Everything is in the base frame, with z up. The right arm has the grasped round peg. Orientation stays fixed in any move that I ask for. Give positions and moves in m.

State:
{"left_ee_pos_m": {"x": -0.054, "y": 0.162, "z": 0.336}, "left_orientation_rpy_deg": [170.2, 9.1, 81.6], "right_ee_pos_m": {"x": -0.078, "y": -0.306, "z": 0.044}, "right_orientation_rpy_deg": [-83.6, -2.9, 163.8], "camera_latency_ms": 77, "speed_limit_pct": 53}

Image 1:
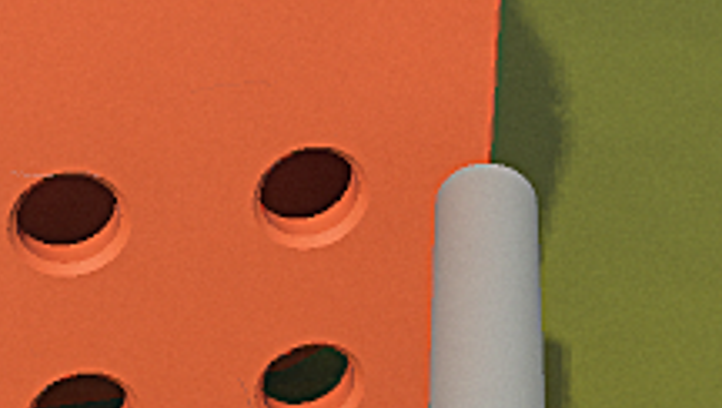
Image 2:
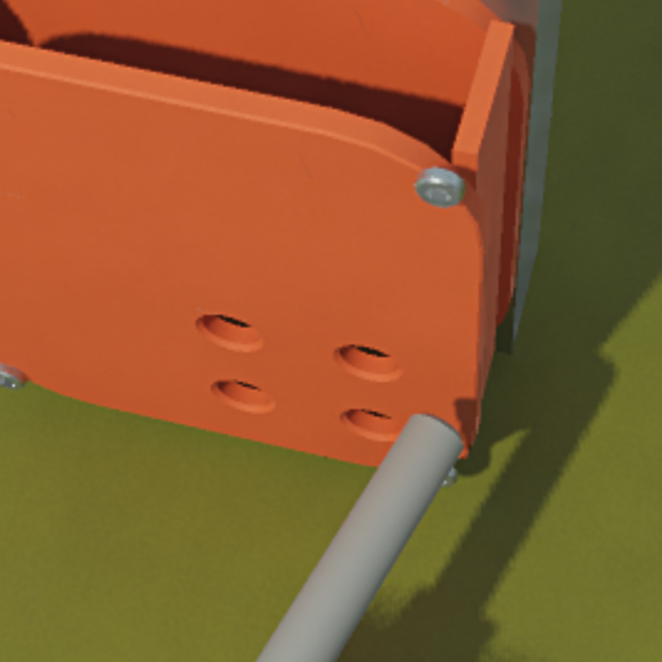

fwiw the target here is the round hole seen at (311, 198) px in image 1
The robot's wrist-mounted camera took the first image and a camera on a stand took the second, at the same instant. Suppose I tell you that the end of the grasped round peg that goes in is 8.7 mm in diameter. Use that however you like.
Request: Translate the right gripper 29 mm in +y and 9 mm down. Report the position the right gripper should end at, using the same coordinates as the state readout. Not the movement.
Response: {"x": -0.078, "y": -0.277, "z": 0.035}
